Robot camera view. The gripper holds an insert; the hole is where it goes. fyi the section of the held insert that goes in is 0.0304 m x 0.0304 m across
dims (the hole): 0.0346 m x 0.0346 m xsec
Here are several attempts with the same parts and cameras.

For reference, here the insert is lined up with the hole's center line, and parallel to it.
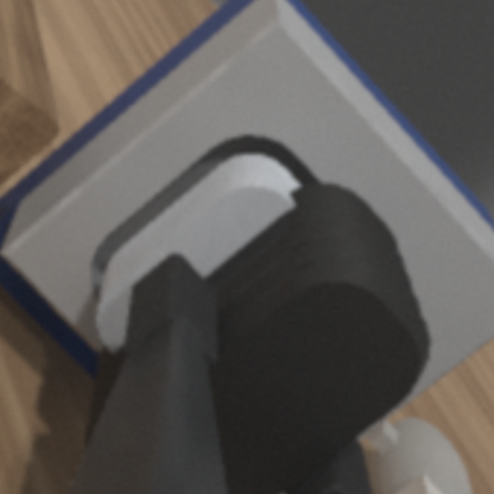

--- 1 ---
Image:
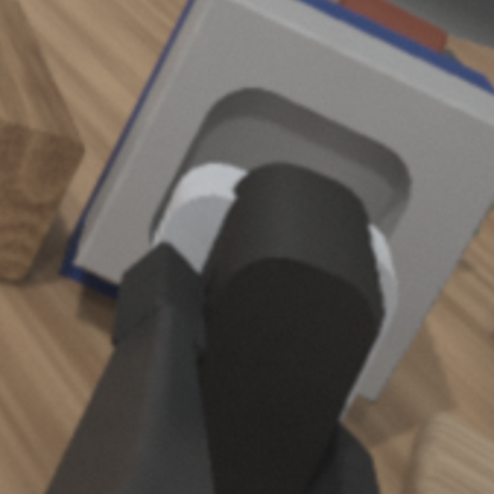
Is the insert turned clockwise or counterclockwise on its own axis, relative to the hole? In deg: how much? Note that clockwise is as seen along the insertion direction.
counterclockwise, 4°
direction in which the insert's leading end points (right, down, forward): [0.09, -0.20, 0.97]

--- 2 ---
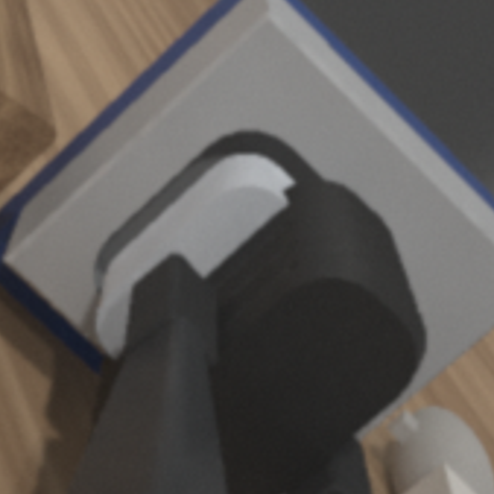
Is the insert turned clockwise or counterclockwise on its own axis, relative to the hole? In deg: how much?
0°
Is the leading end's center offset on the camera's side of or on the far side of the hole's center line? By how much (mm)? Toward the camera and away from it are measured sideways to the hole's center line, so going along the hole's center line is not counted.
far side, 1 mm
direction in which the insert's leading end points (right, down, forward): [0.04, -0.21, 0.98]
